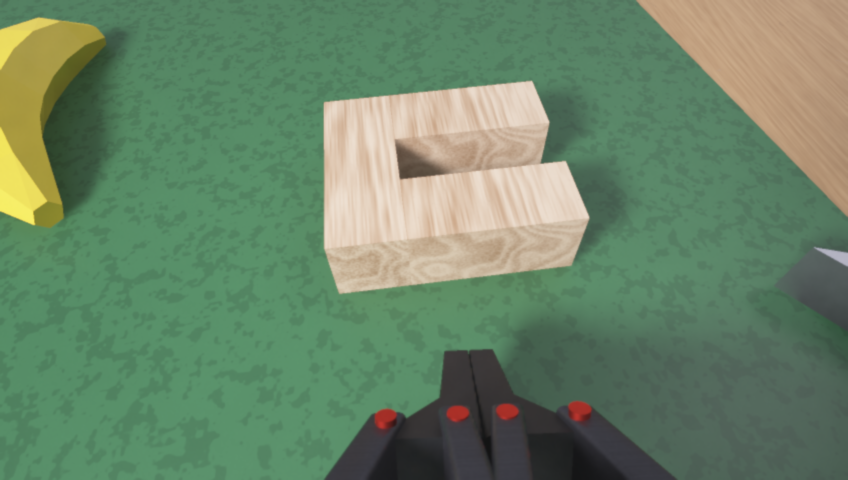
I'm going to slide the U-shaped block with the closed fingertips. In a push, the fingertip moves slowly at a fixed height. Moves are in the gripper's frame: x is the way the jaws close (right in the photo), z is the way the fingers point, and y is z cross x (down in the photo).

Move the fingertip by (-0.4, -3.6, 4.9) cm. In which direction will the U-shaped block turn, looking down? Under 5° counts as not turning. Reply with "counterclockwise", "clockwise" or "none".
none

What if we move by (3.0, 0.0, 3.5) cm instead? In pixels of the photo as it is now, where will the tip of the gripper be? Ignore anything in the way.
(546, 321)

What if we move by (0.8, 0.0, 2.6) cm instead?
(487, 336)
